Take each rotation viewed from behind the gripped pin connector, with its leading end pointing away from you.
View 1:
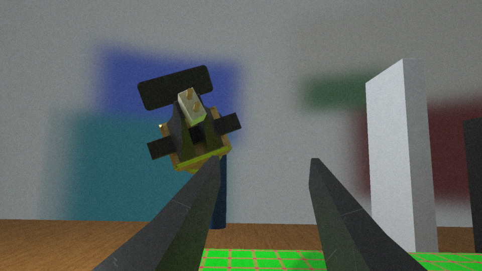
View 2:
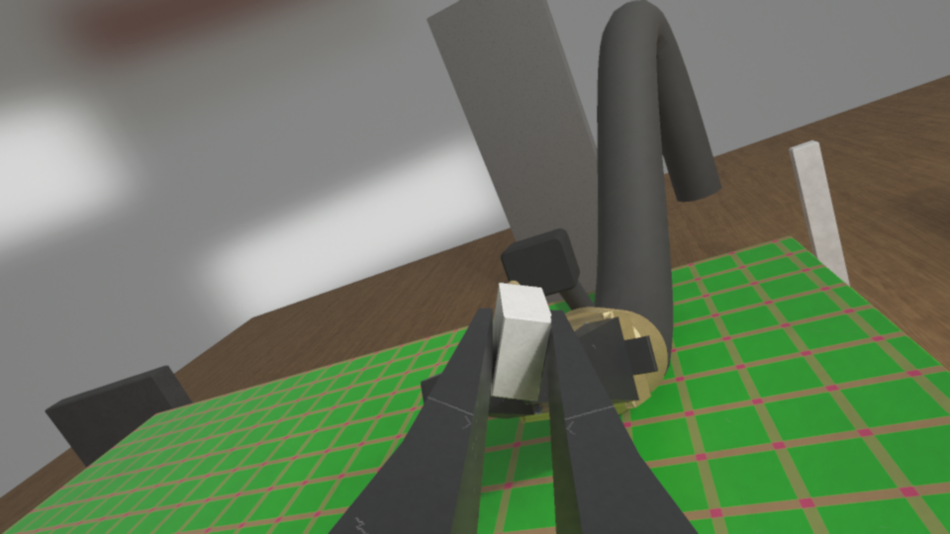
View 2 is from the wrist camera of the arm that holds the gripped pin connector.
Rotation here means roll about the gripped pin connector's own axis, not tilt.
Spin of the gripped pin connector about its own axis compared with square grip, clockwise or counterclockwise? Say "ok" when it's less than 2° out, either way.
Clockwise
